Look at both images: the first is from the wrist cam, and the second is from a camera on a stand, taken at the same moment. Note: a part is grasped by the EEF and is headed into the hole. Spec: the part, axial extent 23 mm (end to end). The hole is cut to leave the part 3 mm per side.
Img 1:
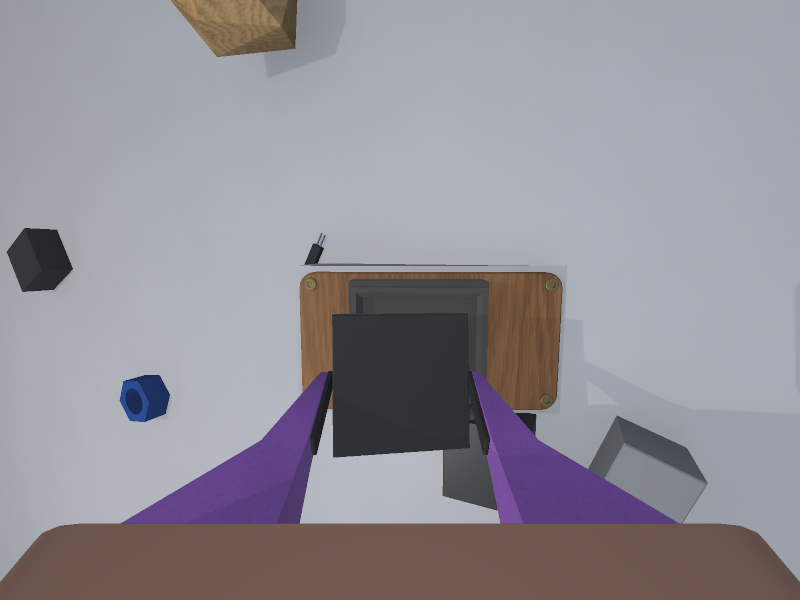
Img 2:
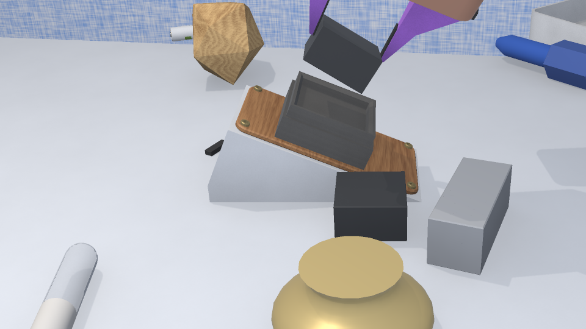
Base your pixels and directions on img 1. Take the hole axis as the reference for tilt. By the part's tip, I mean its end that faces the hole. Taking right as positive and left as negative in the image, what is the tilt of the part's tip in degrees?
-10°
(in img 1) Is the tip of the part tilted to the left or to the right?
The tip is tilted to the left.
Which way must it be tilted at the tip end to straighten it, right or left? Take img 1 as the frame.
right
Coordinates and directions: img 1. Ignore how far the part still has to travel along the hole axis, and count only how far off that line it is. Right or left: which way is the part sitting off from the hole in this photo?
left
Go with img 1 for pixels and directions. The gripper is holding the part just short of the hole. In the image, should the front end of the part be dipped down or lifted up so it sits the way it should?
up
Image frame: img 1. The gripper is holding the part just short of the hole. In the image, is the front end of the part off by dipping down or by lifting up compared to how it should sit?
down
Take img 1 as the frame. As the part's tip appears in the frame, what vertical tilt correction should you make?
Tip tilted up
